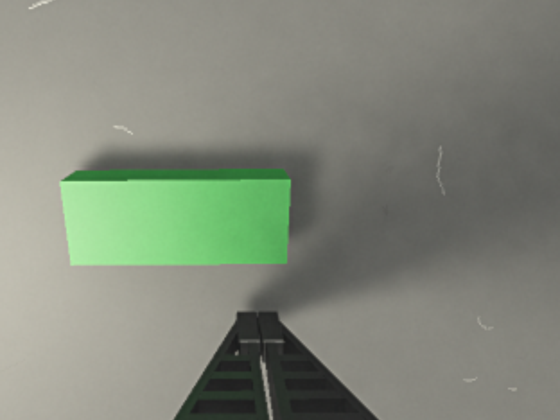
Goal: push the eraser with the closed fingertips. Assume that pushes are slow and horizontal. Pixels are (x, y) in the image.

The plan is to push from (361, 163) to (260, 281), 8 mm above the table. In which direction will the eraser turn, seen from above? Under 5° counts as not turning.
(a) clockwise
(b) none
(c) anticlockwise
a
